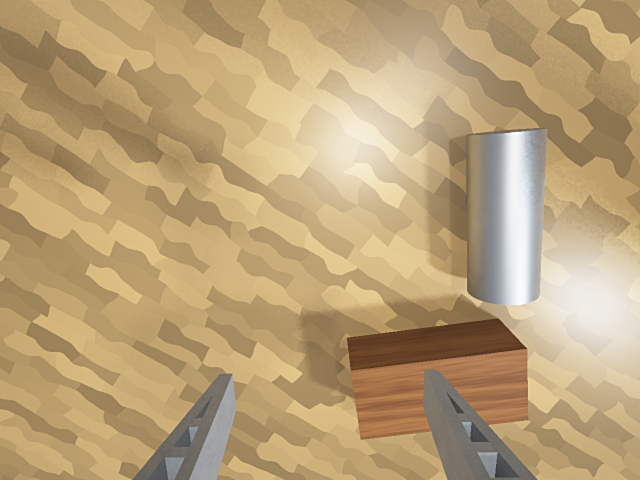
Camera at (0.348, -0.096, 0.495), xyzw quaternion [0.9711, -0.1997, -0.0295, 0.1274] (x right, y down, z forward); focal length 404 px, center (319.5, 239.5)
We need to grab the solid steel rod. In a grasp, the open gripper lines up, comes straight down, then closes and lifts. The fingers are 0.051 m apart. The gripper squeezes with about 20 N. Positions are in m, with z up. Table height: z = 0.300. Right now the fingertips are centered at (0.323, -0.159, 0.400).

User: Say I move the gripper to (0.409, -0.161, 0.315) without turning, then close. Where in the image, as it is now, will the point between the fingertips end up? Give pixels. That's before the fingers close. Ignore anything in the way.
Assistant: (502, 213)

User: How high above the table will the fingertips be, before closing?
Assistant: 0.015 m

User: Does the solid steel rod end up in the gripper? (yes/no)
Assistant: yes

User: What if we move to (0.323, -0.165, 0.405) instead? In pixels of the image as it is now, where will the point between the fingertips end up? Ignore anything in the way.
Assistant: (338, 421)

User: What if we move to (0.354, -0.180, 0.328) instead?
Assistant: (409, 304)

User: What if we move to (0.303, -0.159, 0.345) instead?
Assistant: (280, 323)

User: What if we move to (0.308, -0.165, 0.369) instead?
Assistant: (296, 365)
